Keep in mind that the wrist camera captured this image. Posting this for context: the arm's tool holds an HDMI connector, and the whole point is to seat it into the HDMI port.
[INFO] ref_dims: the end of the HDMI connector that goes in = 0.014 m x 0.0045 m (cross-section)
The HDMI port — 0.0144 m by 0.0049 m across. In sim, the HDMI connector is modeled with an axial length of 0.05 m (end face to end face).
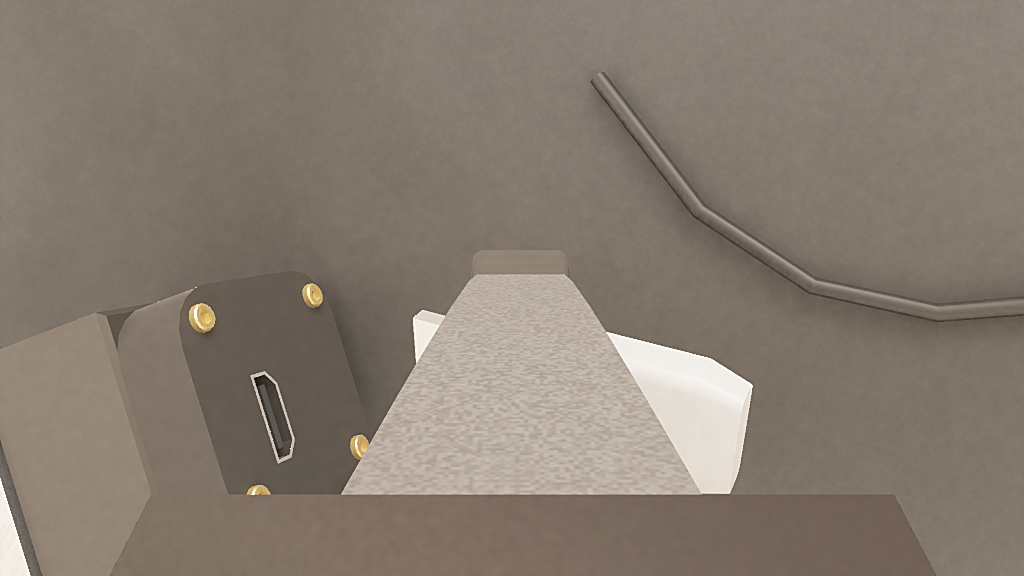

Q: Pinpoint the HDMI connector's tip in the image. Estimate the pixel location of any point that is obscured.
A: (422, 348)
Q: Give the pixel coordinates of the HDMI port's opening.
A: (275, 415)
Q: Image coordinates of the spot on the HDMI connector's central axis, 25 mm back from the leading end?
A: (568, 390)
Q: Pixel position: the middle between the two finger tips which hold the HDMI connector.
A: (520, 369)
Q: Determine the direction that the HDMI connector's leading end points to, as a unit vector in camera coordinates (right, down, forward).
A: [-0.90, -0.22, 0.39]
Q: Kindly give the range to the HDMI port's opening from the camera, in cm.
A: 15.8 cm
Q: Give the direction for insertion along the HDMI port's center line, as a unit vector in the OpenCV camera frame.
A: [-0.88, 0.28, 0.38]
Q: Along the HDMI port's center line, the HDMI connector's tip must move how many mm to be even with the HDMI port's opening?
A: 31.1 mm
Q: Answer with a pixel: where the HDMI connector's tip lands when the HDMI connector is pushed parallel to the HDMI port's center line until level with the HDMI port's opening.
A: (269, 394)
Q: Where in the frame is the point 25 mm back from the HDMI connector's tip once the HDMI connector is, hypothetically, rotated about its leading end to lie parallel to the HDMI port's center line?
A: (565, 305)
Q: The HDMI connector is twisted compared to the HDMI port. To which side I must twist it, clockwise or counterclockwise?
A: Clockwise
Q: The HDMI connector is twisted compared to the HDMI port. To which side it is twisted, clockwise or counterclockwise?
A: Counterclockwise
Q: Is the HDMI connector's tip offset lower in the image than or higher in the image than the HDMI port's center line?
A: higher
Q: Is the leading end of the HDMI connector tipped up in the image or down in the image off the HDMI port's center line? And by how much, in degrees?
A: 29° up
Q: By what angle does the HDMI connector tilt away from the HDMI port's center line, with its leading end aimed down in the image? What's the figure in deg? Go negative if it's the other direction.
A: -29
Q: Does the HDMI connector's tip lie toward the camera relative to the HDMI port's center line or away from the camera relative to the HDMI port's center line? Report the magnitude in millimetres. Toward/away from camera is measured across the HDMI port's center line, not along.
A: 0.0 mm
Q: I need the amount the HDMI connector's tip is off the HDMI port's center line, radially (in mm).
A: 3.6
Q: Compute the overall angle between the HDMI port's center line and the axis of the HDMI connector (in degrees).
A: 29
